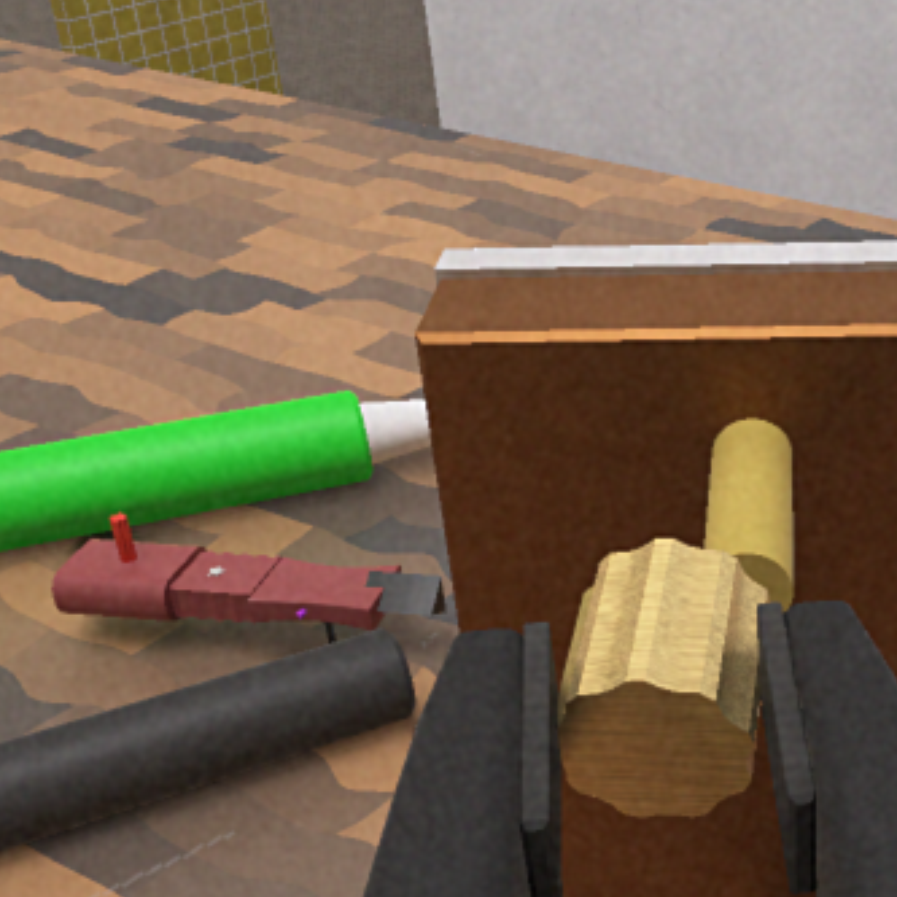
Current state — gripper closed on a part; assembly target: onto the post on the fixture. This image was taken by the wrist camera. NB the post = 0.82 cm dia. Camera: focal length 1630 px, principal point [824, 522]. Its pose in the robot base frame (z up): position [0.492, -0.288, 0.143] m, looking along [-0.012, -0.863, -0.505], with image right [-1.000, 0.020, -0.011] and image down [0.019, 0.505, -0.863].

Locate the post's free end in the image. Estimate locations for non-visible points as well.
[746, 592]
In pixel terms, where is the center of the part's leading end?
[678, 607]
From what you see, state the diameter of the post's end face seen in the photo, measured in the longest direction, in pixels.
92
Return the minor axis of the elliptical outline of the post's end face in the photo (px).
77
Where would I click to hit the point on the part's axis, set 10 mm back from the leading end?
[663, 691]
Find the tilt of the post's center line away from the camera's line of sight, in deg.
33
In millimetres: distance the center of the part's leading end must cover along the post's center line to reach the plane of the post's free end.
3 mm
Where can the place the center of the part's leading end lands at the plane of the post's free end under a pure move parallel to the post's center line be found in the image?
[680, 590]
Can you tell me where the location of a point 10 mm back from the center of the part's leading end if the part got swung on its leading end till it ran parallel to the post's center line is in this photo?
[671, 674]
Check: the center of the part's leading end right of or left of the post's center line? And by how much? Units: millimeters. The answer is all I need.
6 mm left
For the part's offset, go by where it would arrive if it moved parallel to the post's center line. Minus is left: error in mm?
-6 mm
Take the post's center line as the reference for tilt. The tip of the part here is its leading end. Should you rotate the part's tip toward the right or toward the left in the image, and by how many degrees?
Toward the left, 4°
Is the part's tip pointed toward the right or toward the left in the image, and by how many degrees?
Toward the right, 4°
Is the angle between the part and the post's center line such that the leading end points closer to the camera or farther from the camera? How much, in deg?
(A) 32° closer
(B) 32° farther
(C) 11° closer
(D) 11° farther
C
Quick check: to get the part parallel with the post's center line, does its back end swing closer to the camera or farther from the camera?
Closer
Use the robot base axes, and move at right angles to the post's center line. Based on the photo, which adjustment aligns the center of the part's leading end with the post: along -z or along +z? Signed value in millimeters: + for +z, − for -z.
0
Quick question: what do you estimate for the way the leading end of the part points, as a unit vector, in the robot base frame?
[-0.08, -0.98, 0.18]
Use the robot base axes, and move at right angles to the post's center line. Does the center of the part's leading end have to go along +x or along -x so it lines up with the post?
-x
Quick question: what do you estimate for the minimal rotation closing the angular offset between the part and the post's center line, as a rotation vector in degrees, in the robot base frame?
[10, 0, 5]
